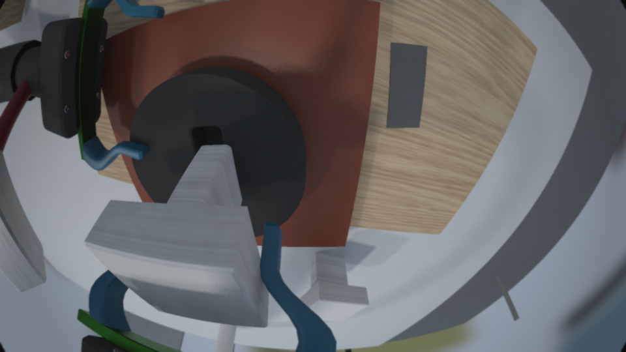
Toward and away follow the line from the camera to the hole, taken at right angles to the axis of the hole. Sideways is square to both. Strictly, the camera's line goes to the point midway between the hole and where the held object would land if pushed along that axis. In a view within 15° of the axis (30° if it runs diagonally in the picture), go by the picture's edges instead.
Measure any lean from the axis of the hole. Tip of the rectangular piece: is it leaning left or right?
Left.
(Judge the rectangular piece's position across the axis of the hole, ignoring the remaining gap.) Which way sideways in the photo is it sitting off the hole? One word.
right
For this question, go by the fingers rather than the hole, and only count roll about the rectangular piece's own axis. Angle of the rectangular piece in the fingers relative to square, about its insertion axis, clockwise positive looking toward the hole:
+2°
